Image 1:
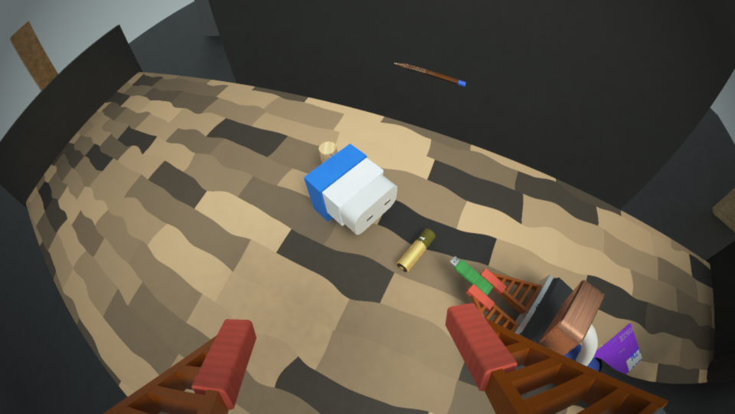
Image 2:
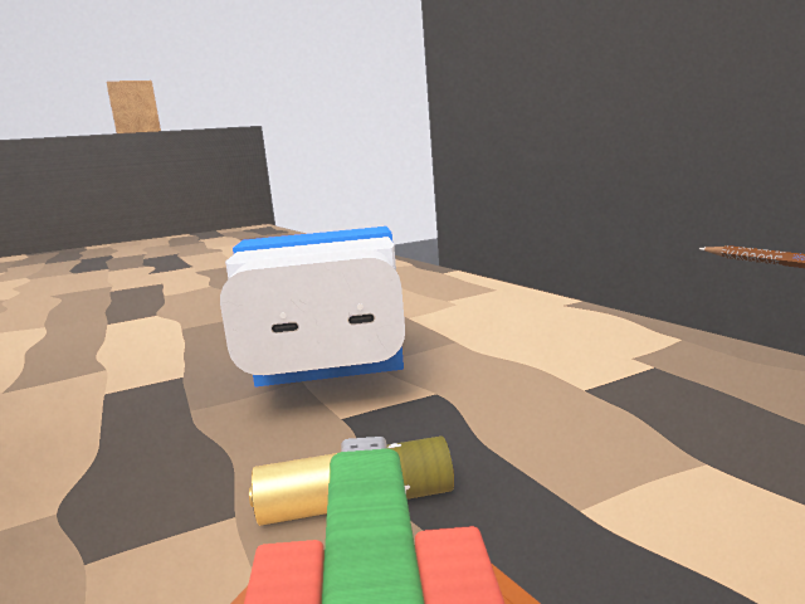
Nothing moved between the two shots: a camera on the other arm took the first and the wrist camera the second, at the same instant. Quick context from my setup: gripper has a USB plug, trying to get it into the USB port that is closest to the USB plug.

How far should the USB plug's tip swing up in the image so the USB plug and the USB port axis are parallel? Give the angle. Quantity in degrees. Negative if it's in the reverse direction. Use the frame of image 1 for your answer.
-1.6
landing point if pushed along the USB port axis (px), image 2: (352, 322)
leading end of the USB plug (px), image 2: (363, 443)
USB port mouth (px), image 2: (361, 319)
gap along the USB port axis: 85 mm
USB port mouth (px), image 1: (387, 202)
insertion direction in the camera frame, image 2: [-0.10, -0.24, 0.97]
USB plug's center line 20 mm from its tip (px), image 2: (367, 508)
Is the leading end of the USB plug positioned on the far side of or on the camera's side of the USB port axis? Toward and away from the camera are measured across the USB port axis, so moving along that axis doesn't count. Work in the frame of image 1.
camera's side
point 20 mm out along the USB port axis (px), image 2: (364, 336)
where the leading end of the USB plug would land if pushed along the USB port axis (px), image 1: (385, 204)
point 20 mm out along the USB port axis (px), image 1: (402, 214)
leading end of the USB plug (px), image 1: (452, 258)
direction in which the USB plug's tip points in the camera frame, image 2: [-0.08, -0.26, 0.96]
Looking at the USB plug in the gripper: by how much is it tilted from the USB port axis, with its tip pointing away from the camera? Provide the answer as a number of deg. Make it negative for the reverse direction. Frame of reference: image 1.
-0.7
